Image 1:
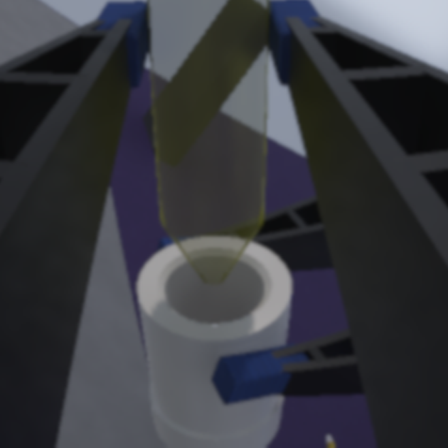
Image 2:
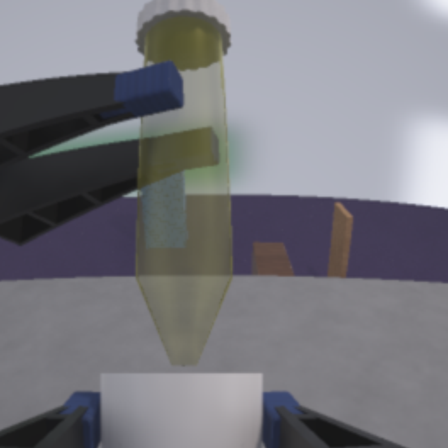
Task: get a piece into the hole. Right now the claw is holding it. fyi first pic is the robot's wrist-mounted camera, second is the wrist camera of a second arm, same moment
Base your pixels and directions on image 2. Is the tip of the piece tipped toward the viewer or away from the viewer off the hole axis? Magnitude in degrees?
0°

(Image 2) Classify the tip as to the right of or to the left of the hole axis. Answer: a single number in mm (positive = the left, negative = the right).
-0.7
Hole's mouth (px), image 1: [214, 283]
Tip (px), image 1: [213, 276]
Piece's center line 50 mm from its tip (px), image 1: [210, 138]
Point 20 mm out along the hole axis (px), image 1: [213, 235]
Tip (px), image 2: [184, 365]
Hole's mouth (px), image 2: [181, 373]
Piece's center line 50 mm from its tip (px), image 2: [183, 199]
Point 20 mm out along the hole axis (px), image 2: [181, 303]
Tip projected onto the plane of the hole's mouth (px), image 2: [184, 373]
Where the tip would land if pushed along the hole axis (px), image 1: [213, 282]
